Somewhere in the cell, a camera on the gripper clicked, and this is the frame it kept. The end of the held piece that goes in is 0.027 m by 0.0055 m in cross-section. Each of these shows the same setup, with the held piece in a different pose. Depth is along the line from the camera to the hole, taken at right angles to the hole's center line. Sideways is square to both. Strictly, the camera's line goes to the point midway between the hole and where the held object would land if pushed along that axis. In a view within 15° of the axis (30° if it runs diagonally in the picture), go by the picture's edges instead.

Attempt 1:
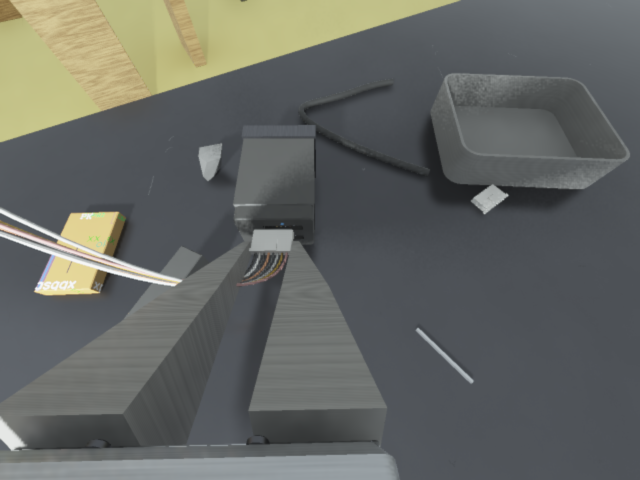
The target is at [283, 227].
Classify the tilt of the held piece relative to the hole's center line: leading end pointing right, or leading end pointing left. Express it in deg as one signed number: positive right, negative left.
2.9
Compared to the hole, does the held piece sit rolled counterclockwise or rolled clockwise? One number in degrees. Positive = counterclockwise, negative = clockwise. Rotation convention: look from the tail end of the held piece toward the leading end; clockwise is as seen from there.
3.8
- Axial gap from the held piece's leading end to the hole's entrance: 3.1 mm

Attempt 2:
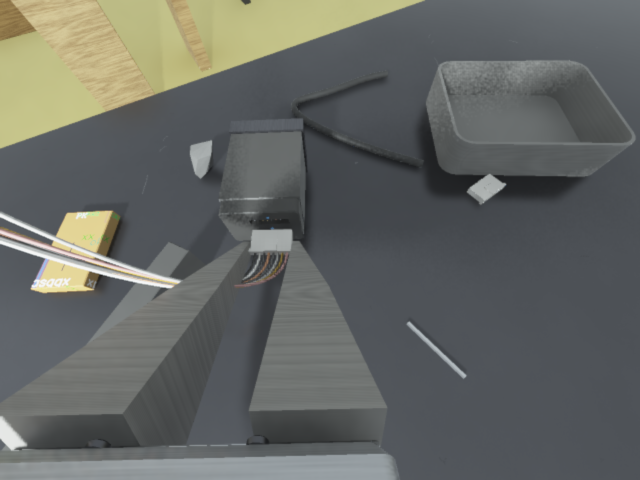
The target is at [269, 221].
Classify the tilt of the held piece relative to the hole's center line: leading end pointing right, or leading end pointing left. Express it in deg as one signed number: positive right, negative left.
0.0
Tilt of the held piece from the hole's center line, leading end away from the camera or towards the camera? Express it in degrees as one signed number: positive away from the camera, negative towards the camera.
0.0
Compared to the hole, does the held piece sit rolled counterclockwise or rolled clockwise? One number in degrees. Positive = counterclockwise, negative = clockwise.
-2.1
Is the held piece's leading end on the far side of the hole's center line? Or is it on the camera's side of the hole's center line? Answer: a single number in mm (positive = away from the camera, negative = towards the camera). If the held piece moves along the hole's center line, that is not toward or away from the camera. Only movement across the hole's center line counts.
1.7
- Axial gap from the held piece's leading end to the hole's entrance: 6.4 mm

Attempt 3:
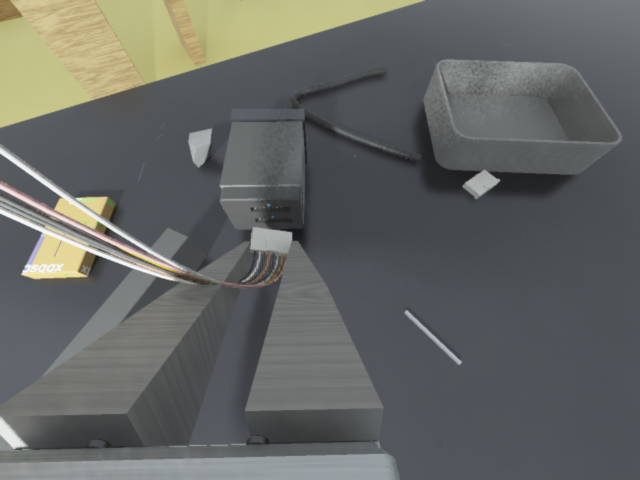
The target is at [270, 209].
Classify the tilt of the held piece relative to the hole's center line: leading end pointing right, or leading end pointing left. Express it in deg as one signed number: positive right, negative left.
-1.5
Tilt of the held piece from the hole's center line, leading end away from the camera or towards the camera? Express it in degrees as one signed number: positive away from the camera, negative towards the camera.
-1.8
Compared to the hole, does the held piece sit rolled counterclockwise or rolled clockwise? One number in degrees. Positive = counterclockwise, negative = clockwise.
-21.5
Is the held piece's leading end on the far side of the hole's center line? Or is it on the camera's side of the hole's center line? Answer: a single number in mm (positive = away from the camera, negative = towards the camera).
5.1
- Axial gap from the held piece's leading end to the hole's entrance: 14.2 mm

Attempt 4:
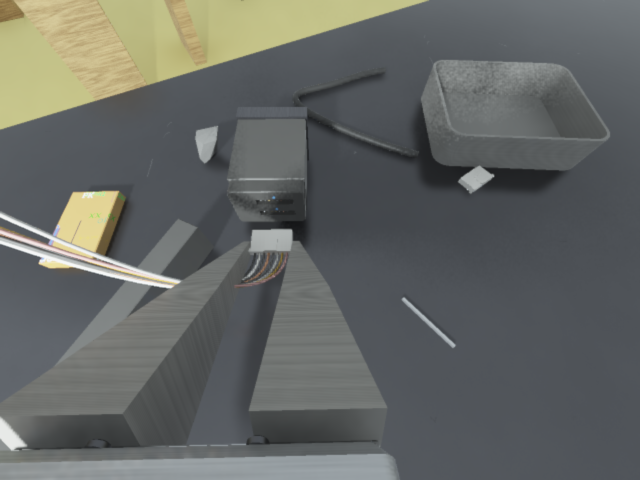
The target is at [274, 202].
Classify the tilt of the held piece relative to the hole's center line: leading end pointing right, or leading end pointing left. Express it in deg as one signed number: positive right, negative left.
0.0
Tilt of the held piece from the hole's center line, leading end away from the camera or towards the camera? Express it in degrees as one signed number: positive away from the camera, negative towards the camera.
0.0
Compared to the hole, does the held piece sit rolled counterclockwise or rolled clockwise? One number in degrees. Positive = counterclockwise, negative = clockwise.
0.0
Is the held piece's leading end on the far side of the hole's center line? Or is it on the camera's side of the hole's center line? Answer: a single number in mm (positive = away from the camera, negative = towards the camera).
0.0
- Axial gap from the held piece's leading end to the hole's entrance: 24.7 mm

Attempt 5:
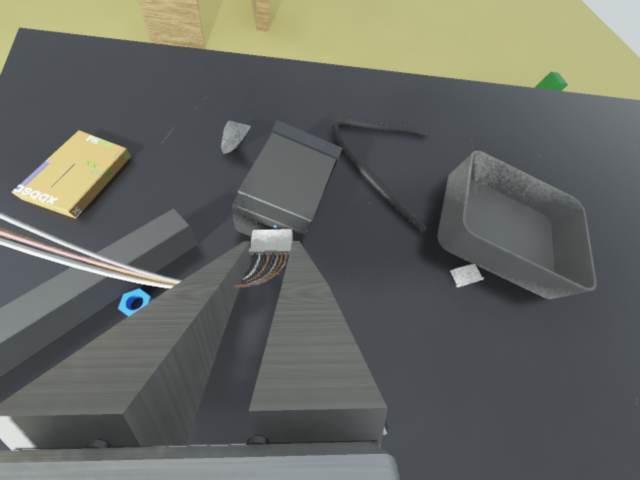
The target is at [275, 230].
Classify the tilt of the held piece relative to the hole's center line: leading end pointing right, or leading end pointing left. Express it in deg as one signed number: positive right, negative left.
-17.9
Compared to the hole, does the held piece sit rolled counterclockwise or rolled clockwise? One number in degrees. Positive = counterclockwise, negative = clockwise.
13.7
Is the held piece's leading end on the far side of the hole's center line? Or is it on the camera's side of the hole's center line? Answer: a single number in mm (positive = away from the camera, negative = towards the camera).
-5.6
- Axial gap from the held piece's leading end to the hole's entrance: 4.4 mm

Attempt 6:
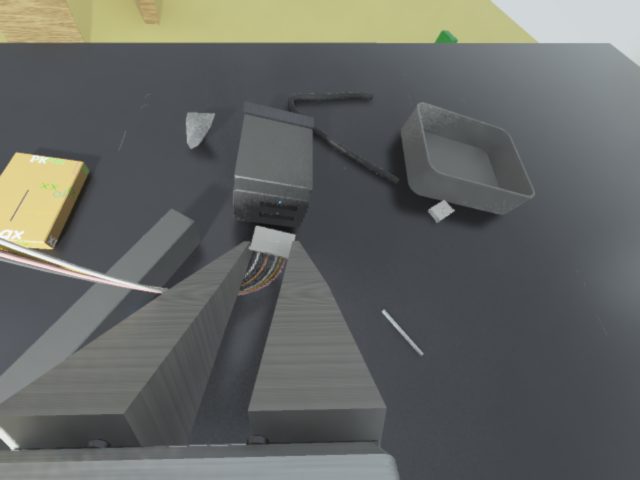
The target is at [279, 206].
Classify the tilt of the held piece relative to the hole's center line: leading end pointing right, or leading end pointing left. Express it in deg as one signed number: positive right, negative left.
9.1
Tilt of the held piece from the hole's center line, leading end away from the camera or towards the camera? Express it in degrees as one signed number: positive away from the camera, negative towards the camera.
-16.8
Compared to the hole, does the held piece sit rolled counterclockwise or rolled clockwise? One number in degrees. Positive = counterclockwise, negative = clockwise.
1.9
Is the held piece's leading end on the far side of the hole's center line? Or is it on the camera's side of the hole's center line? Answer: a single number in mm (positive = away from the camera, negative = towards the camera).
-3.6
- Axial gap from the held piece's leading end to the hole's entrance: 22.7 mm

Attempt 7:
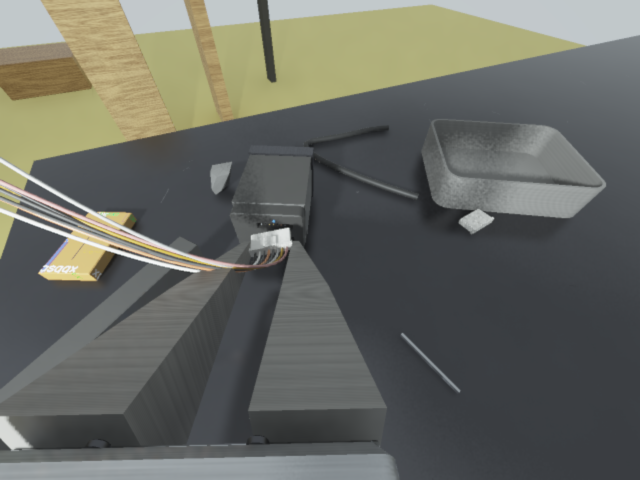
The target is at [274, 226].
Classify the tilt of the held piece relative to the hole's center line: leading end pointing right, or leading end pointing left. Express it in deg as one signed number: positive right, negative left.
-8.1
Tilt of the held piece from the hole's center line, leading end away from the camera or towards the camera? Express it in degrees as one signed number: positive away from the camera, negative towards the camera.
11.8
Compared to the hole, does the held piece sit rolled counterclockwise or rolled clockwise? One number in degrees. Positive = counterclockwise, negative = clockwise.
7.3
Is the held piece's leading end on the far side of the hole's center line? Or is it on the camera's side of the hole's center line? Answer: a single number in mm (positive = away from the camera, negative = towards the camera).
-5.9
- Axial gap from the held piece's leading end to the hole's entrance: 13.0 mm

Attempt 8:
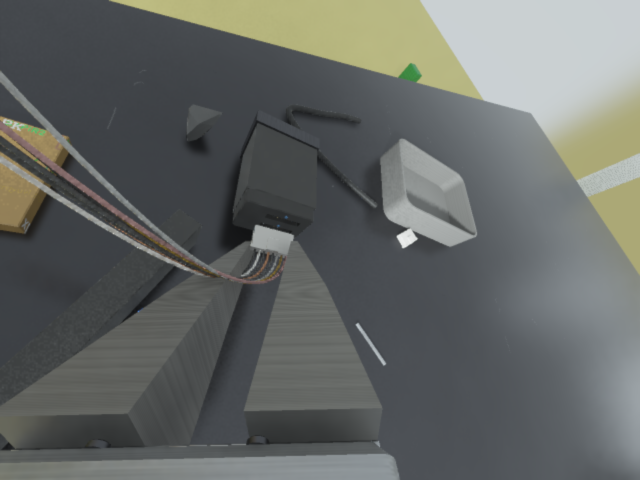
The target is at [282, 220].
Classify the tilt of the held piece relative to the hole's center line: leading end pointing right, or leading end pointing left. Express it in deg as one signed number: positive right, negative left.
3.2
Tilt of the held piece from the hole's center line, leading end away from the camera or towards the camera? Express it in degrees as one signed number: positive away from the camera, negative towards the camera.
1.2
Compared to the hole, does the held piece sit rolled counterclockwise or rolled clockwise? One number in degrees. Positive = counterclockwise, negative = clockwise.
5.7
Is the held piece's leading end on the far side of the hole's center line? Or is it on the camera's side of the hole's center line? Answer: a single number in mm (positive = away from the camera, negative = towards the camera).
-12.7
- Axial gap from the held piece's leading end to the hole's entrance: 16.8 mm
